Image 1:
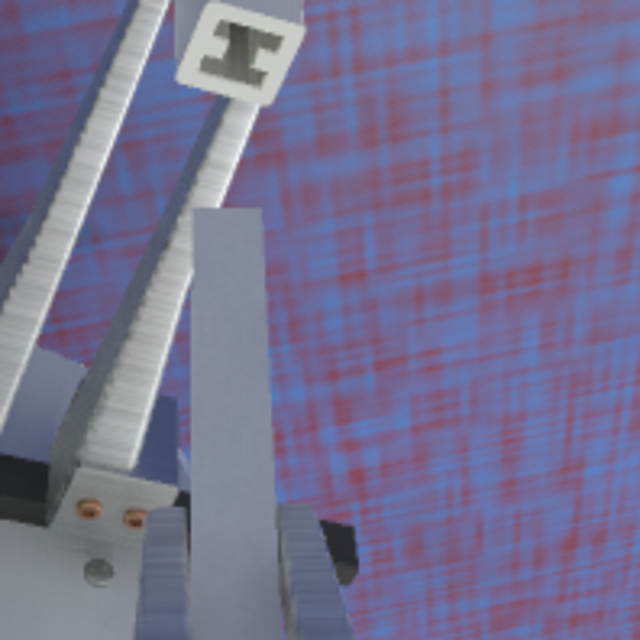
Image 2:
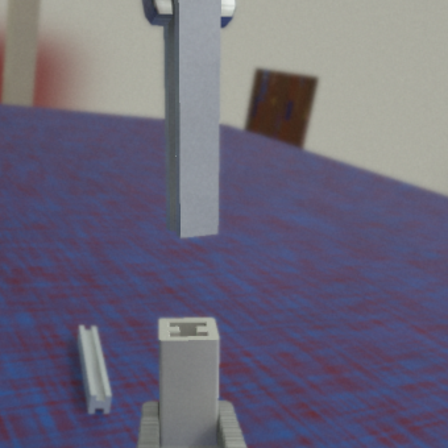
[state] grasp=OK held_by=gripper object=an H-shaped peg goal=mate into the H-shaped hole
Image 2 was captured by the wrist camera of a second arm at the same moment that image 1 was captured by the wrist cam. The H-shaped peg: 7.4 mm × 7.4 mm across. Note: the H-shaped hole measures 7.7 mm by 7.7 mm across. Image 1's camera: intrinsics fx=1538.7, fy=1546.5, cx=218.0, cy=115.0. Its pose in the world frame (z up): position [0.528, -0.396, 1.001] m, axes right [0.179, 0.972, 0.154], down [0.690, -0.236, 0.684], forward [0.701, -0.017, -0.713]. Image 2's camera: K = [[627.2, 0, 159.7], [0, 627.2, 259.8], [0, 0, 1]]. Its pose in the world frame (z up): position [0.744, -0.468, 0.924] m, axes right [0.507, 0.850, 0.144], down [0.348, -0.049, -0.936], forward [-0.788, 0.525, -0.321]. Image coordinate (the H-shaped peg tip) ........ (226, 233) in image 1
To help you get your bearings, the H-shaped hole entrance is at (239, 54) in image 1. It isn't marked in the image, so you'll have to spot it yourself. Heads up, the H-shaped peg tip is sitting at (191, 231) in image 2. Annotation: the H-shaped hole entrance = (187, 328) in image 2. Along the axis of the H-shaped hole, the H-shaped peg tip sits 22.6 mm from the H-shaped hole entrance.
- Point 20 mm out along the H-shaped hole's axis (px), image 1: (247, 166)

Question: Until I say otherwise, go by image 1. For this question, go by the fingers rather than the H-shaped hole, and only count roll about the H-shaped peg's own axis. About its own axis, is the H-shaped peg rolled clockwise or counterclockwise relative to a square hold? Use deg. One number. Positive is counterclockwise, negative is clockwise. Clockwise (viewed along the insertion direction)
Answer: 0.0
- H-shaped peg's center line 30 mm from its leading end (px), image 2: (191, 62)
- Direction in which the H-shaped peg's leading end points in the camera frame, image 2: [0.02, 0.95, 0.30]
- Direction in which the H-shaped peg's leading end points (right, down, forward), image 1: [-0.01, -0.64, 0.77]

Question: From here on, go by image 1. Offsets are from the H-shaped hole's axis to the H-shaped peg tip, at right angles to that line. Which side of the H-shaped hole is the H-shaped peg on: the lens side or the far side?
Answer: the far side

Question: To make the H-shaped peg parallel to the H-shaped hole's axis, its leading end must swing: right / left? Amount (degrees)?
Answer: Left, 1.0°
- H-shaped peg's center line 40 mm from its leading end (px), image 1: (233, 552)

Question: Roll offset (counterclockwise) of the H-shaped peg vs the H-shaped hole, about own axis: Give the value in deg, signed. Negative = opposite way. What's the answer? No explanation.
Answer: 19.1
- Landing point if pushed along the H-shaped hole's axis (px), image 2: (191, 343)

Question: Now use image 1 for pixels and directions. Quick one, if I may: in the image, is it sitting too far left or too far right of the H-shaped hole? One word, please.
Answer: left

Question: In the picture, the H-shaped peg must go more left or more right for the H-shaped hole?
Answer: More right
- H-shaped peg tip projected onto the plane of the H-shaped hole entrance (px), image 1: (220, 104)
